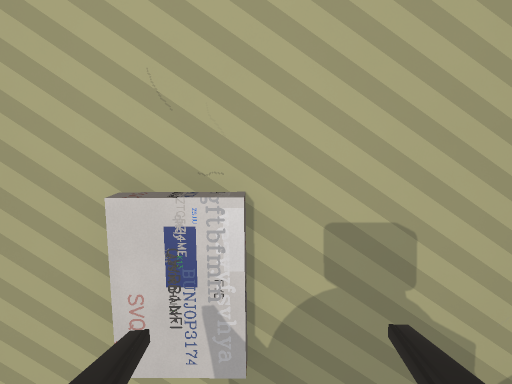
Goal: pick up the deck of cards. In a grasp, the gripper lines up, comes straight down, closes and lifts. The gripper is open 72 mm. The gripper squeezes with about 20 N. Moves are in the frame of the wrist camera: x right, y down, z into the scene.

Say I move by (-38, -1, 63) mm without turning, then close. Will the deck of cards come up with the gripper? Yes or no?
Yes
